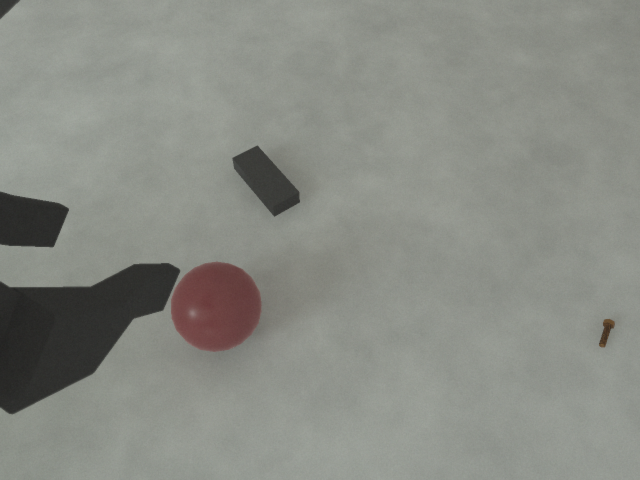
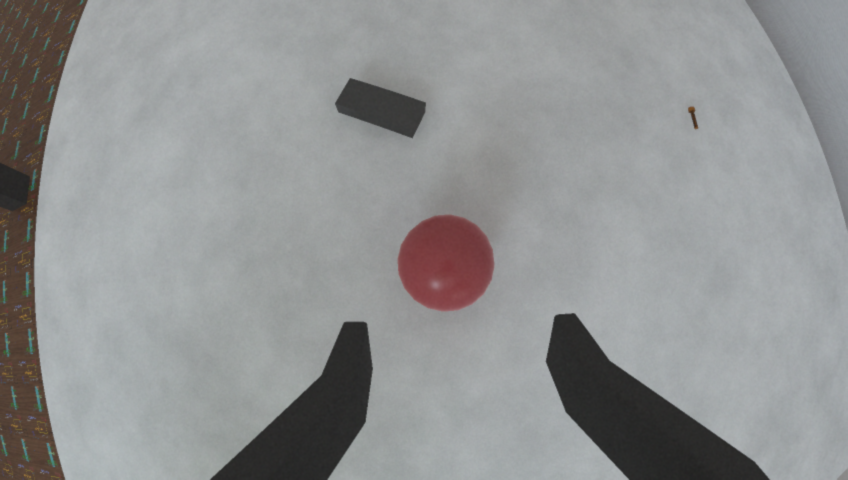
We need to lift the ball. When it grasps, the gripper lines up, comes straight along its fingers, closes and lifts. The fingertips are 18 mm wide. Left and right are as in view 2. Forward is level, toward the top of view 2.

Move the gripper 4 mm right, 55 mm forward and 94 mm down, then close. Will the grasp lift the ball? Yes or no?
No

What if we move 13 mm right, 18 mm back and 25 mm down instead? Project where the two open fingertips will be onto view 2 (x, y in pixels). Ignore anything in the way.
(419, 394) and (562, 384)

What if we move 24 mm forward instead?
(371, 259) and (547, 254)

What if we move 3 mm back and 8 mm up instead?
(365, 361) and (559, 352)

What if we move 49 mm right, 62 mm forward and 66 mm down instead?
(496, 201) and (593, 200)

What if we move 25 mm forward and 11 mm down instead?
(375, 262) and (536, 258)

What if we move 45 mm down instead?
(386, 339) and (514, 334)

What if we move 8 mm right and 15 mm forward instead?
(398, 294) and (573, 287)

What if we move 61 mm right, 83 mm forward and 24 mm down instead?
(542, 119) and (649, 126)
